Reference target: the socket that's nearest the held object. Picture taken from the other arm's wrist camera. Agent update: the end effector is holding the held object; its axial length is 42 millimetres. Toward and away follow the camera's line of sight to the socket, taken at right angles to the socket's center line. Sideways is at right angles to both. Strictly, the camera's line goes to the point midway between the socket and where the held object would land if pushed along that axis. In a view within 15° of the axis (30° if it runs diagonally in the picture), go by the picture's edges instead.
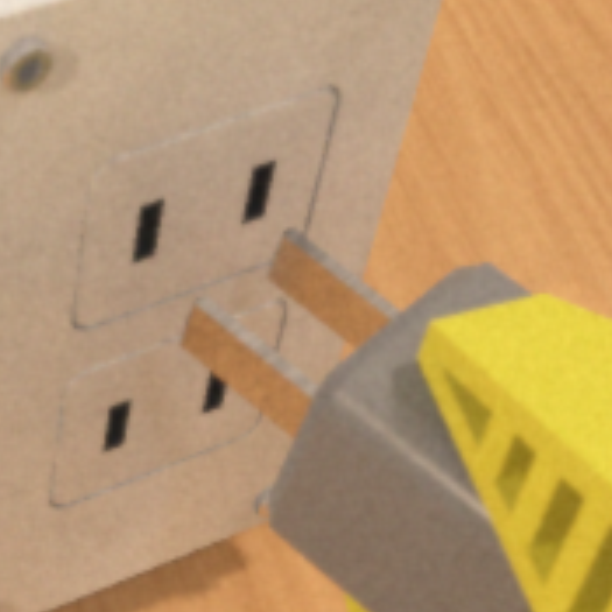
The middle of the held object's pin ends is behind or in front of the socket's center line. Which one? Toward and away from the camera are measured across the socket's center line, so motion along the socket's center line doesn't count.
in front

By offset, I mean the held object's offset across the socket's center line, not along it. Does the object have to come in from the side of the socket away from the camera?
No

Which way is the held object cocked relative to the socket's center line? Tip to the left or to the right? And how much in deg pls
left, 10°

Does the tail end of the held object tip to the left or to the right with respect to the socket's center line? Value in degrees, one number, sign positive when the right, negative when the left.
+10

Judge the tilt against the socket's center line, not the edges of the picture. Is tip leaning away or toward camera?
toward

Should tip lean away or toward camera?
away
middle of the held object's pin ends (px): (234, 284)
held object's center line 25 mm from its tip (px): (443, 451)
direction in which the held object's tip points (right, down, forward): [-0.68, -0.64, 0.36]
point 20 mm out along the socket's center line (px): (321, 345)
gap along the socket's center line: 9.8 mm
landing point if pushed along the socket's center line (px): (178, 220)
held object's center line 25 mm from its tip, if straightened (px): (392, 467)
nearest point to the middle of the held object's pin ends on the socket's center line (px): (259, 275)
